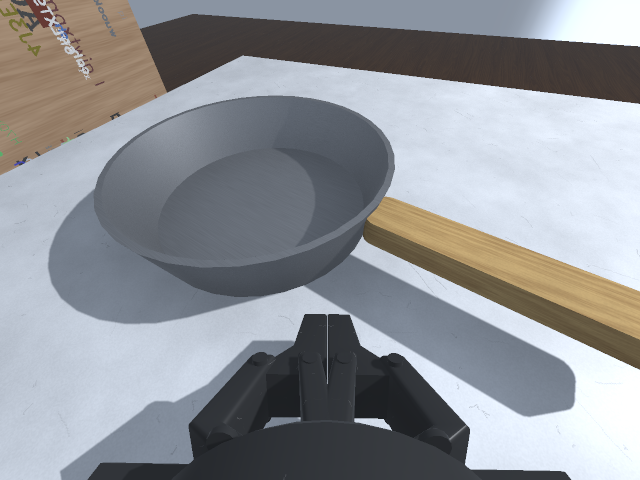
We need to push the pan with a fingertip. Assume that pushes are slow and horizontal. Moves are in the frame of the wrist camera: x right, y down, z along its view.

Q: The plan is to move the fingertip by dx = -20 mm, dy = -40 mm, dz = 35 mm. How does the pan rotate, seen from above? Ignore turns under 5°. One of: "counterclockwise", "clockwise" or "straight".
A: straight

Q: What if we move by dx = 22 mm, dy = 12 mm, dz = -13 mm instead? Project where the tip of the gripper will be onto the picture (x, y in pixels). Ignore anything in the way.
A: (388, 375)

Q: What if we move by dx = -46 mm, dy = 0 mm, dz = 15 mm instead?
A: (231, 319)

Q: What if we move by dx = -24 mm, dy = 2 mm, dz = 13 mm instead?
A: (275, 324)
